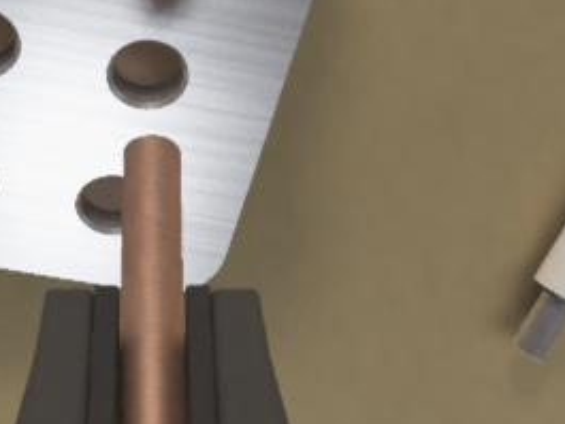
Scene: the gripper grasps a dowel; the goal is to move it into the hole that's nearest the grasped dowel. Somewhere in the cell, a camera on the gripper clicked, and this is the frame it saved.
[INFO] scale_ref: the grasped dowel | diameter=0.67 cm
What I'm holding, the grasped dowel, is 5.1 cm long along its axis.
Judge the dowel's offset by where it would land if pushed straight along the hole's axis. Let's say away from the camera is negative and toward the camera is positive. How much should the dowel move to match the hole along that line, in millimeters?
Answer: +0.7 mm
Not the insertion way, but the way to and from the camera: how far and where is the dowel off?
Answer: 0.7 mm too far from the camera
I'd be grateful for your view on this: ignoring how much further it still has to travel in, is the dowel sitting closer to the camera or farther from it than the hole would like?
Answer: farther
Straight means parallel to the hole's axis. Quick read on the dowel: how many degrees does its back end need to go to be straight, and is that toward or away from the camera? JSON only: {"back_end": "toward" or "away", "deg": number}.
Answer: {"back_end": "toward", "deg": 13}
